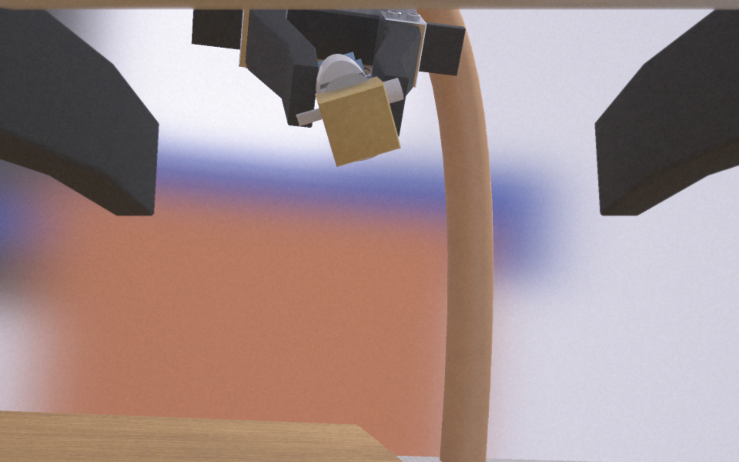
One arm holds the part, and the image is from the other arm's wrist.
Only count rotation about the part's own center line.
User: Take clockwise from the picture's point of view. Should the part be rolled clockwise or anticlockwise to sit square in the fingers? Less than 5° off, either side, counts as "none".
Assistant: Clockwise
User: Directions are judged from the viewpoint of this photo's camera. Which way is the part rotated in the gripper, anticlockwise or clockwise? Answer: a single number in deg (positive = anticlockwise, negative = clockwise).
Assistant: 23
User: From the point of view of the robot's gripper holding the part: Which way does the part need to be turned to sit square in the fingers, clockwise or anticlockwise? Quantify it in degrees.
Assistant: Anticlockwise, 23°
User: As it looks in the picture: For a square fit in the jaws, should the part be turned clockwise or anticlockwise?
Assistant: Clockwise
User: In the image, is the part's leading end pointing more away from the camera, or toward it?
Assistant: Toward
